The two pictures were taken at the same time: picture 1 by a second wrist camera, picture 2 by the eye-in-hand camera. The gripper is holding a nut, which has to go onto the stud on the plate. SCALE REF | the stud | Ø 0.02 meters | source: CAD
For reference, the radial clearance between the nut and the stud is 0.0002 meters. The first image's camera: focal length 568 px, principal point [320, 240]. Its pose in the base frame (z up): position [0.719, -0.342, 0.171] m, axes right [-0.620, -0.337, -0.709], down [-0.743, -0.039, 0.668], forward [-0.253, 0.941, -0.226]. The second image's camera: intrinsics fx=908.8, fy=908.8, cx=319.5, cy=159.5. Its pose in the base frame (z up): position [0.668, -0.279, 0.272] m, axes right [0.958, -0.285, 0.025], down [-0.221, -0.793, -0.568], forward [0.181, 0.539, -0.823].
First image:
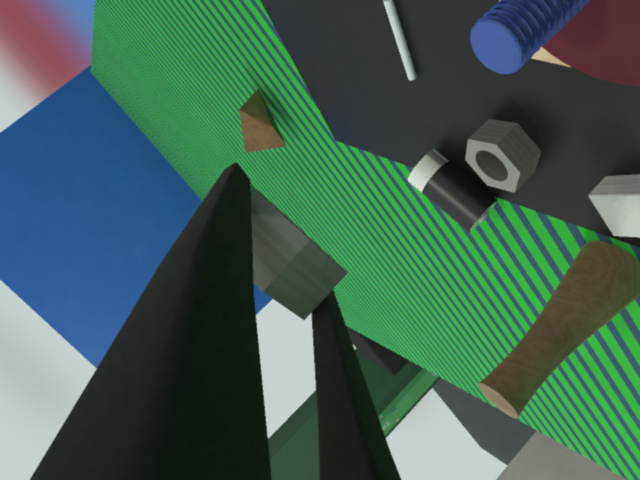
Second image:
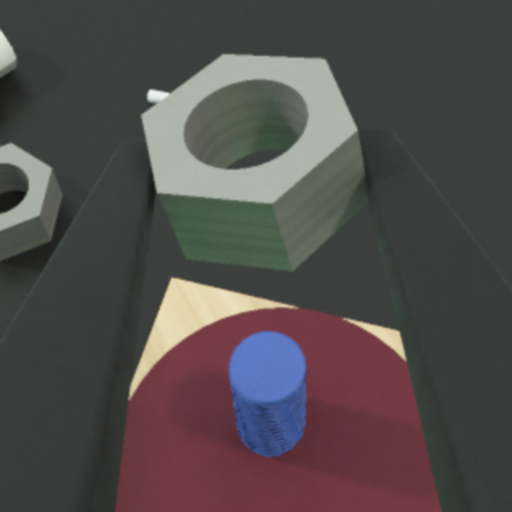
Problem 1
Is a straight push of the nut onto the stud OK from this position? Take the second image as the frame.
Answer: Not yet. Swing the nut's tail end 10 degrees right and 10 degrees toward the camera, pivoting on its leading end. Move the nut 1.7 mm left and 1.9 mm away from the camera. Then guide it straight on.
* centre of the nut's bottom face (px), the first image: [298, 226]
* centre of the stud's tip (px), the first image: [494, 48]
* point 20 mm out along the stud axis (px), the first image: [451, 88]
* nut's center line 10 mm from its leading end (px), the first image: [273, 254]
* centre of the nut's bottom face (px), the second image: [266, 191]
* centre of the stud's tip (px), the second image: [267, 366]
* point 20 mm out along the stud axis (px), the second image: [265, 333]
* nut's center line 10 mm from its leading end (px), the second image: [254, 152]
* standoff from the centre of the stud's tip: 83.8 mm
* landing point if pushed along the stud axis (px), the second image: [274, 373]
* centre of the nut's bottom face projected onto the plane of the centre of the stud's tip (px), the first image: [496, 43]
